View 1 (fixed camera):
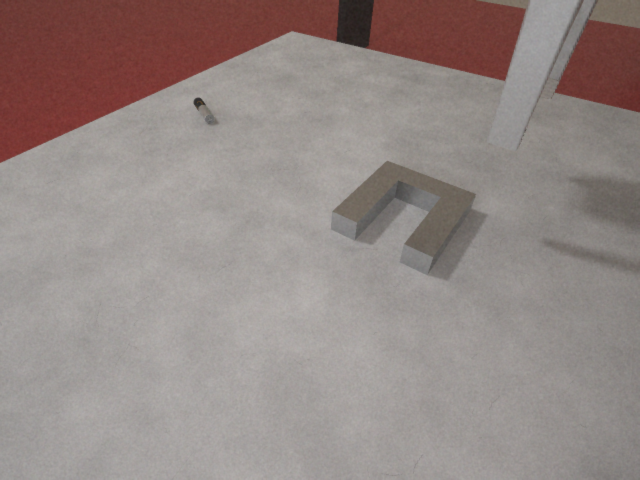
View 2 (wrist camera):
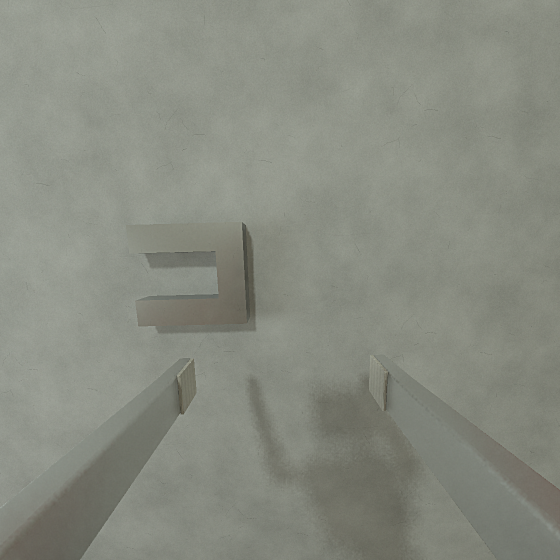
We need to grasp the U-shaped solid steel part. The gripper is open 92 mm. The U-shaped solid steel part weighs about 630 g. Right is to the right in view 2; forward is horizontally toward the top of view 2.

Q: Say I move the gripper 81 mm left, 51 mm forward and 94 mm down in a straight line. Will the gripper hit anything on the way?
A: Yes.
